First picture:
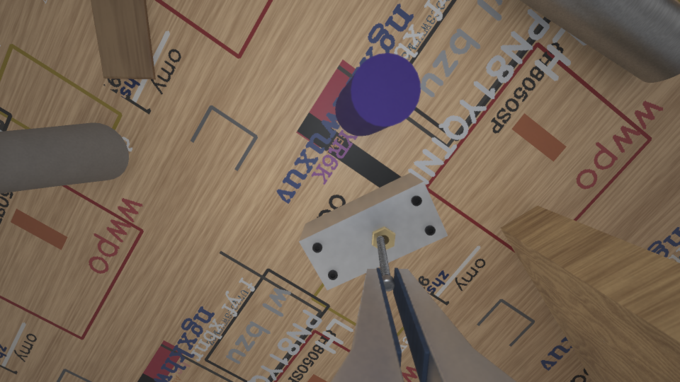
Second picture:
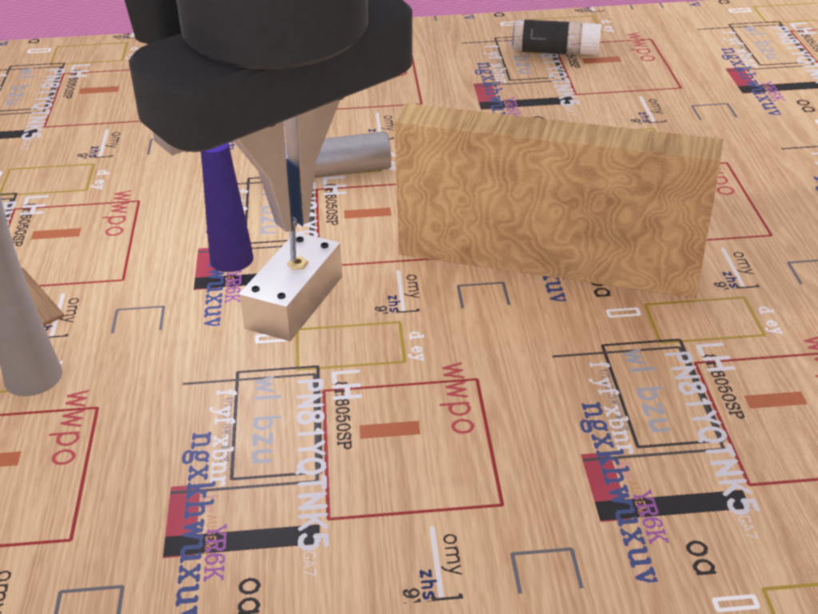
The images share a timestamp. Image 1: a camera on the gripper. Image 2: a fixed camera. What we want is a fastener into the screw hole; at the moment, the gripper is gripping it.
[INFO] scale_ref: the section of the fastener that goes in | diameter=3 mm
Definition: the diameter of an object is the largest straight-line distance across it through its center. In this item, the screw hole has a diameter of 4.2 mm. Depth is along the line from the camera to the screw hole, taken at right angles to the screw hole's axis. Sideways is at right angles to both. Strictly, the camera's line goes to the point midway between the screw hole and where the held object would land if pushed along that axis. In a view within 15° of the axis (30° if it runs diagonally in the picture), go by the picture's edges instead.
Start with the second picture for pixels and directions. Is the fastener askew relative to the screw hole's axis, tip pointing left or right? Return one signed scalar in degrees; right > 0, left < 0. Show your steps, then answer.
Tip at (293, 259)
10 mm back along its center line: (292, 244)
If it were straight, that would be at (291, 242)
The difference has a component of 1.2 px right
At about 2.16 px/mm, that's 1.2 / 2.16 = 0.6 mm
Its rear end leans asin(0.6 / 10) = 3° that way, so its tip points left
Answer: -3

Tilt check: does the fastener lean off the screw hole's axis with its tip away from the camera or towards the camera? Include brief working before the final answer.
If it were straight, the fastener would be seen about 55° from end-on
It's seen about 44° from end-on
Its rear end leans 55 - 44 = 11° towards the camera, so its tip points away from the camera
Answer: Away
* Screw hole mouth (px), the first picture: (383, 240)
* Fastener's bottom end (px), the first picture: (380, 238)
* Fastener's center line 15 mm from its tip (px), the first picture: (384, 263)
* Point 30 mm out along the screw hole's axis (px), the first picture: (399, 282)
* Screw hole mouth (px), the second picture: (297, 261)
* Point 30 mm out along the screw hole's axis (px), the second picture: (291, 207)
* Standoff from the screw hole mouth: 1.3 mm
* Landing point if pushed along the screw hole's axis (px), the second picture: (293, 261)
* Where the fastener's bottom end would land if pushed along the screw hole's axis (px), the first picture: (379, 237)

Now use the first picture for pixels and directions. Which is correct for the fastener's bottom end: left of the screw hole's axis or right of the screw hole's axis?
Left

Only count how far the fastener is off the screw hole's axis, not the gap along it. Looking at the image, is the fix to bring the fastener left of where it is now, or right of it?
The fix is to bring it right.
